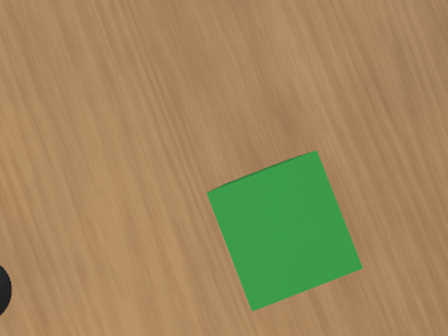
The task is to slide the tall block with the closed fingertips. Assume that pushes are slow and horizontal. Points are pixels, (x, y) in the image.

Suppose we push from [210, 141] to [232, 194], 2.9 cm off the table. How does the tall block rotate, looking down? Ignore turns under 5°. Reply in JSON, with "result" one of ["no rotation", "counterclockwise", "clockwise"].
{"result": "counterclockwise"}
